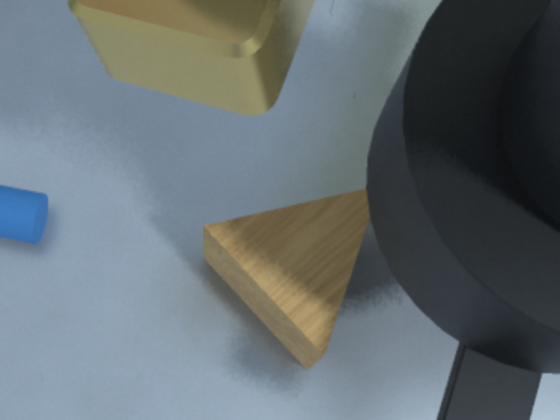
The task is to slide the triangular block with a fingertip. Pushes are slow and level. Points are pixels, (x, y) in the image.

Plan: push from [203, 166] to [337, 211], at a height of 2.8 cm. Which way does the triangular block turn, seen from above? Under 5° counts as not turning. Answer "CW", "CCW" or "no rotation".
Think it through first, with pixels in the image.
In the image, it goes mostly right.
The center of mass is at [295, 269]. Projected to the push's height, it's at [298, 263].
The push's line passes above the center of mass.
Pushing right, above the center of mass, turns it clockwise.
Answer: CW
